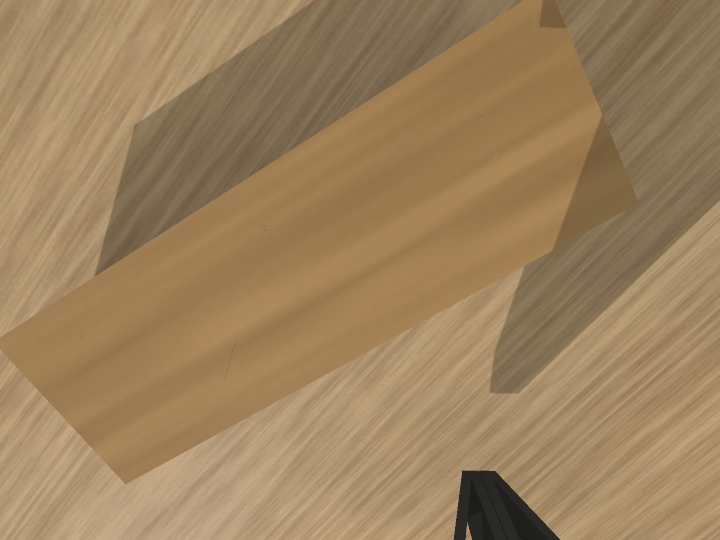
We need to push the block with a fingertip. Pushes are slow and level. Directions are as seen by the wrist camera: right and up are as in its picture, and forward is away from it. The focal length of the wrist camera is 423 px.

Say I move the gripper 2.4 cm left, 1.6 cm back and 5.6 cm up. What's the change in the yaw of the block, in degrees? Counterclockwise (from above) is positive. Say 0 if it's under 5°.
24
